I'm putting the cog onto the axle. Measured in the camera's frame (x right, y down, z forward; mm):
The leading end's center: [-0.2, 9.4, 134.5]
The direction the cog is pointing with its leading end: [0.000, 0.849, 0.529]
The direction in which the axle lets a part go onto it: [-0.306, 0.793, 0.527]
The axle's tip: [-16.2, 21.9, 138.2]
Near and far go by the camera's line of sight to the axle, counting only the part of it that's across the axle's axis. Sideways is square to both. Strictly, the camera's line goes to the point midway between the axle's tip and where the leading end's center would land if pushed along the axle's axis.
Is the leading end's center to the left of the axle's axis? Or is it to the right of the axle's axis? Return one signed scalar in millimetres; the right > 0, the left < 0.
+10.6
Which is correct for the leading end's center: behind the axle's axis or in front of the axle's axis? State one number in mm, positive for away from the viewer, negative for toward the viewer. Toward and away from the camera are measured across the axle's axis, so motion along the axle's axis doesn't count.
+5.8
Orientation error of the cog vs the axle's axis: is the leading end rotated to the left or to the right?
Right
